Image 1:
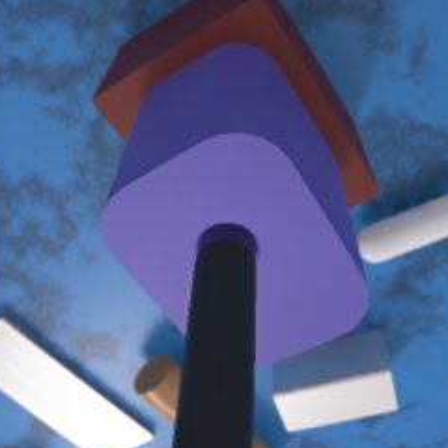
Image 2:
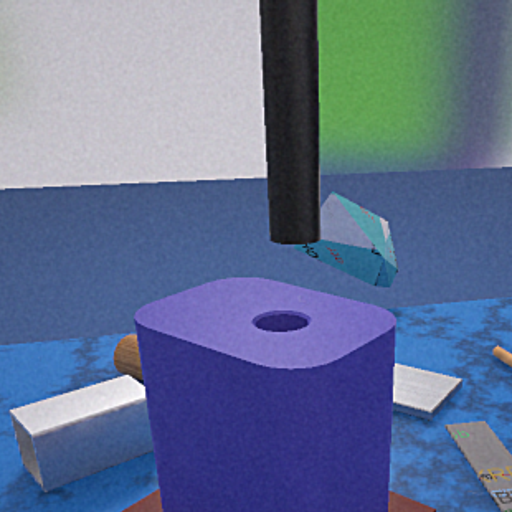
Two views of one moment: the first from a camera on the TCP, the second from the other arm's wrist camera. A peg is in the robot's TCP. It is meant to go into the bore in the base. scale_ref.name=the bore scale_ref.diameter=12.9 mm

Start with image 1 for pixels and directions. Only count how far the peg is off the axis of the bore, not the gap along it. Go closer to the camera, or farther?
Farther.

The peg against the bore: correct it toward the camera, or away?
away

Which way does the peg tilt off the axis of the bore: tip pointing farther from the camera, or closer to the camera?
closer

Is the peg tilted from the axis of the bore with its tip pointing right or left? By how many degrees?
1° right
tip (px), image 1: [225, 264]
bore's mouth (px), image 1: [227, 249]
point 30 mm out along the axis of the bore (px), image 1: [223, 347]
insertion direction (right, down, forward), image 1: [0.09, -0.67, 0.74]
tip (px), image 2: [295, 239]
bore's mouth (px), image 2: [281, 320]
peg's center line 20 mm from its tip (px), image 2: [292, 137]
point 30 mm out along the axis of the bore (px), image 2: [276, 193]
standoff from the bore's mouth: 23 mm
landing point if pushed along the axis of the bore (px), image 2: [298, 340]
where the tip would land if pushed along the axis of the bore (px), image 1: [228, 196]
